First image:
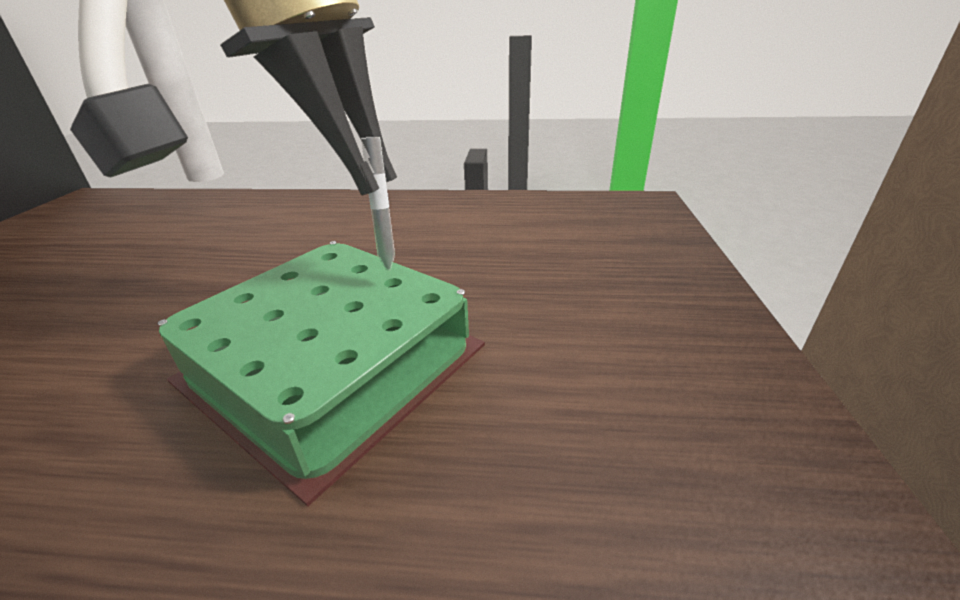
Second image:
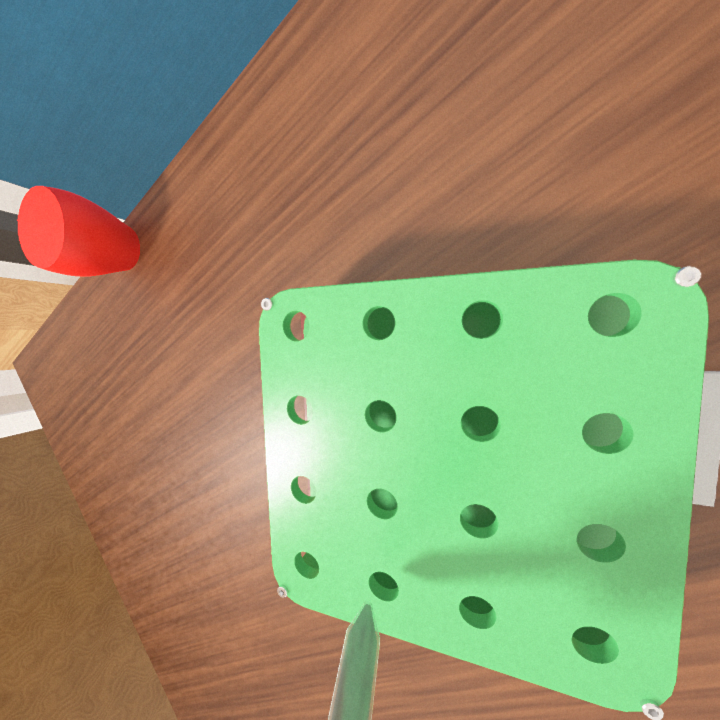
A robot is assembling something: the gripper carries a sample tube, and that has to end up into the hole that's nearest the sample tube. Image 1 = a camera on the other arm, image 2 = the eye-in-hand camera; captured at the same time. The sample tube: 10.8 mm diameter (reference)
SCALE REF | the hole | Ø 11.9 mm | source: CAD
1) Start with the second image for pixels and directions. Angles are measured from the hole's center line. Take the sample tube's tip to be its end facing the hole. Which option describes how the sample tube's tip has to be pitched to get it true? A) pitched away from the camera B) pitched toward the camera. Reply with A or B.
A
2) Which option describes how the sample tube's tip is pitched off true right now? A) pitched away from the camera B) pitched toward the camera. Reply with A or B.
B
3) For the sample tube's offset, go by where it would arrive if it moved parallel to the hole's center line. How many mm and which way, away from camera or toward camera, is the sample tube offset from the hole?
3 mm toward the camera.
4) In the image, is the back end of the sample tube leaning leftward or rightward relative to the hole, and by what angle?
Rightward, 10°
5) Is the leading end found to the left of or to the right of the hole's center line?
left
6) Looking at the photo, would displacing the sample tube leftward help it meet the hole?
No
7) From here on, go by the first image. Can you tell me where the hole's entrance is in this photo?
[393, 282]
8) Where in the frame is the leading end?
[388, 270]
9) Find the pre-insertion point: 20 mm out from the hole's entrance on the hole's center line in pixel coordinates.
[388, 256]
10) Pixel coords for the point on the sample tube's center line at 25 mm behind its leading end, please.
[383, 231]
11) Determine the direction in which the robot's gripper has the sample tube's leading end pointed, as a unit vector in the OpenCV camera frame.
[0.05, 0.93, 0.37]
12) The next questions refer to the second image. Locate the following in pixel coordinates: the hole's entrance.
[383, 586]
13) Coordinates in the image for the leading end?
[368, 604]
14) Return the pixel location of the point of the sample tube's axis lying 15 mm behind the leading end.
[359, 657]
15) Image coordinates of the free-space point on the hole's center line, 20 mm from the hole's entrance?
[367, 638]
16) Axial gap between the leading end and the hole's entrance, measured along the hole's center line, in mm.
12 mm
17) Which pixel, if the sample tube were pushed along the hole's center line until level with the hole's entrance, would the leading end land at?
[377, 575]
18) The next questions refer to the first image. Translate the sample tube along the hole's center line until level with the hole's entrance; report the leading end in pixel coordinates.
[391, 286]
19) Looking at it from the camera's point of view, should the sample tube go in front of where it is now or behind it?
behind
